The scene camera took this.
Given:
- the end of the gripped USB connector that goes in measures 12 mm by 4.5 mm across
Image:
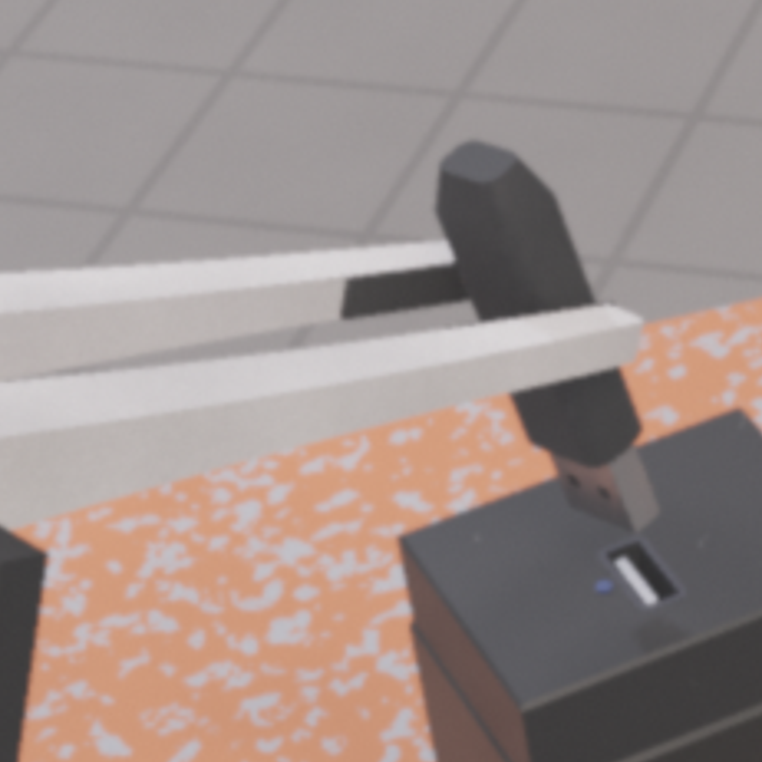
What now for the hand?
Swing the gripped USB connector's rear end 10.2° right, pivoting on its tip. Turn it 21.1° clockwise, as seen from its rear end. Move the gripped USB connector 2.1 mm right and 2.2 mm away from the camera. Then slide it straight in.
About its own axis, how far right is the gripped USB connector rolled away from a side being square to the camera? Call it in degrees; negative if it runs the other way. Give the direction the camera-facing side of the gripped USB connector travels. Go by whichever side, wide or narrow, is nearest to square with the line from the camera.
32.8
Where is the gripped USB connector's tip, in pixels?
[615, 510]
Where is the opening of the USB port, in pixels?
[641, 573]
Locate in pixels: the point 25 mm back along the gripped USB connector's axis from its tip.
[553, 352]
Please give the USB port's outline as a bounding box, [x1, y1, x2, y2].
[604, 540, 680, 607]
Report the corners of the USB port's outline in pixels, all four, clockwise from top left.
[604, 553], [638, 540], [680, 593], [645, 607]
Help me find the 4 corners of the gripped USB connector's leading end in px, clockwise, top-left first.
[568, 508], [593, 485], [661, 512], [637, 535]
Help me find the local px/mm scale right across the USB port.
8.1
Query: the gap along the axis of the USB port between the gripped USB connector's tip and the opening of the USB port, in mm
12.2
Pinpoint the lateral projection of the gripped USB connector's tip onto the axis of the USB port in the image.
[630, 496]
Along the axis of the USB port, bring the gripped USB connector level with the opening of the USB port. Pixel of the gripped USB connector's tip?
[626, 587]
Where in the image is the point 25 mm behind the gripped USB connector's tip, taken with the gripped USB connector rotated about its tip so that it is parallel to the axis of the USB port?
[590, 345]
